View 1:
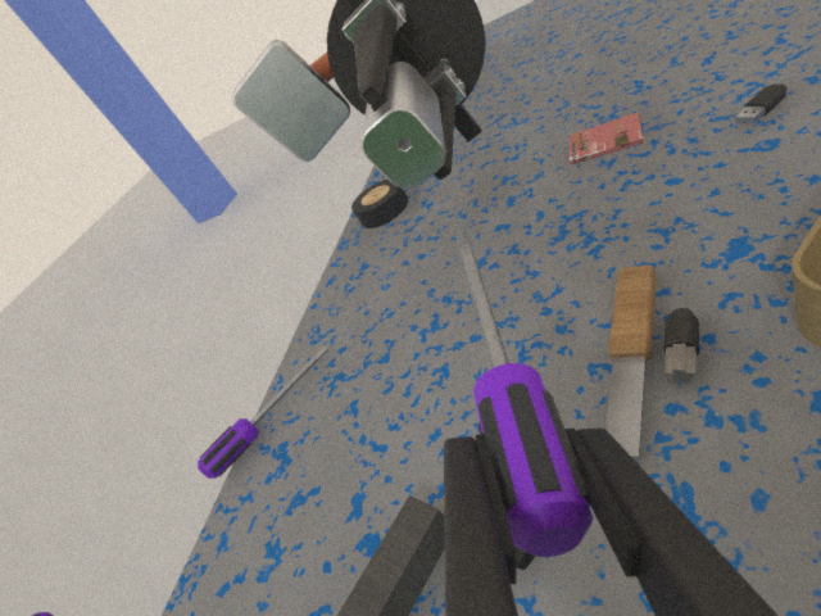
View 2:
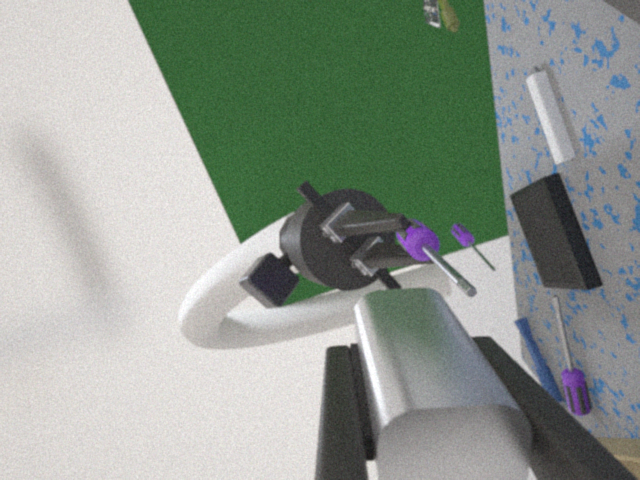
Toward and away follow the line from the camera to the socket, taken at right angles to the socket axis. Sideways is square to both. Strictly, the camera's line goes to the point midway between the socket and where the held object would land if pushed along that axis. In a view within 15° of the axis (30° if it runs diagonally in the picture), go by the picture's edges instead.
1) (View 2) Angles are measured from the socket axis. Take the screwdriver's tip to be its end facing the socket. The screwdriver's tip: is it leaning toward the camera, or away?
toward

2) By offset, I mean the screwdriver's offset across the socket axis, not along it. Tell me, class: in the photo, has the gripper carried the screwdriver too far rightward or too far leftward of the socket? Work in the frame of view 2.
It has carried it too far rightward.

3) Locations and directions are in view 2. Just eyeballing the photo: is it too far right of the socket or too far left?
It's too far right.
